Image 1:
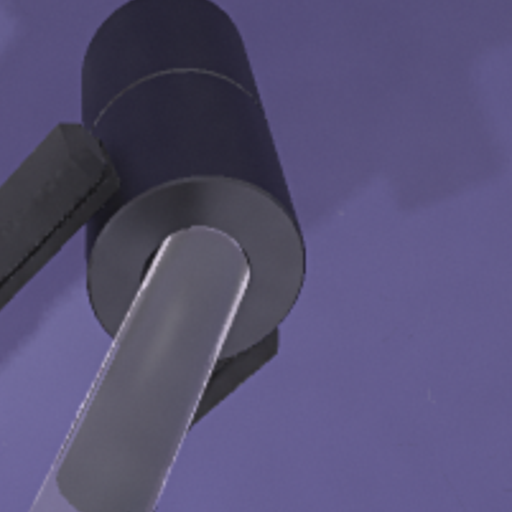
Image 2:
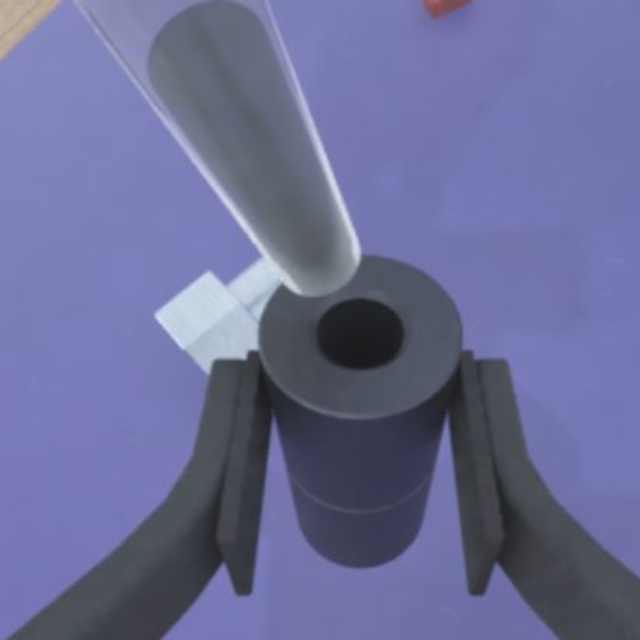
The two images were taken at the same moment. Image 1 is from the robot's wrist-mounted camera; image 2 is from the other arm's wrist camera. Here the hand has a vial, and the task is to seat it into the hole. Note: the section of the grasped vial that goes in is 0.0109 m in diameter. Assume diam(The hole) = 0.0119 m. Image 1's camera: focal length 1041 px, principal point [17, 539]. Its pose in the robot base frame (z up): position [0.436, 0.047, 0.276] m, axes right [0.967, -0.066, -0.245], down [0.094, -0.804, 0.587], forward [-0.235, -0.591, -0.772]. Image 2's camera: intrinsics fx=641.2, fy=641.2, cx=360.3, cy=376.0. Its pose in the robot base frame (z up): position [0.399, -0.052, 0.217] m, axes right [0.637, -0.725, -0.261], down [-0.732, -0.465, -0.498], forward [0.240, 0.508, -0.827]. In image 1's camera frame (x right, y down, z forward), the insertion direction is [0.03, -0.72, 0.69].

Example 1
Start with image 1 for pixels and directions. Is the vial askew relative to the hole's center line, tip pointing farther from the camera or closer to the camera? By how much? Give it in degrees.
2° closer
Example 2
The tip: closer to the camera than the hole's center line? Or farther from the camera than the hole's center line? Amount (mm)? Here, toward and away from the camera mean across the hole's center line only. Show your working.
Image 1: tip at [205, 262], hole at [195, 279]
Image 2: tip at [319, 259], hole at [360, 327]
Let g be the gap along the axis, d the offset away from image 1's camera, and s the offset to the right in image 1
s ≈ 1.5 mm
In image 1 it looks -1.6 mm out along the axis: 0.54 g + 0.84 d - 0.01 s = -1.6
In image 2 it looks 8.7 mm out along the axis: 0.61 g - 0.41 d + 0.68 s = 8.7
Solving: g = 7.9 mm, d = -7.0 mm
Answer: 7.0 mm closer
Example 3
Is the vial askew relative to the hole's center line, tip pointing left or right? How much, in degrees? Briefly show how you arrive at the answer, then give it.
Tip at [205, 262]
30 mm back along its center line: [122, 444]
If it were straight, that would be at [234, 429]
The difference has a component of 113.9 px left
At about 10.29 px/mm, that's 113.9 / 10.29 = 11.1 mm
Its rear end leans asin(11.1 / 30) = 22° that way, so its tip points right
Answer: 22° right
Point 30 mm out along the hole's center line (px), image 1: [220, 433]
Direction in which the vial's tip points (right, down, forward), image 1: [0.37, -0.76, 0.54]
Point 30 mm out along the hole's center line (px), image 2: [360, 132]
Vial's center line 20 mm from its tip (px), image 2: [273, 175]
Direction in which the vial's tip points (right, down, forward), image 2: [0.16, 0.23, 0.96]
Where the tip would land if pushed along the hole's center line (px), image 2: [322, 299]
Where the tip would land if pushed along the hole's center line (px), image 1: [199, 228]
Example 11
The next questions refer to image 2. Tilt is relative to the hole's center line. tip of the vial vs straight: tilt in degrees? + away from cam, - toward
+19°
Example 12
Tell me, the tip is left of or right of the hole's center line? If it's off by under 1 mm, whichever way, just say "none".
Left
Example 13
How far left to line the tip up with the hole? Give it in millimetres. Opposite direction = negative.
-5.0
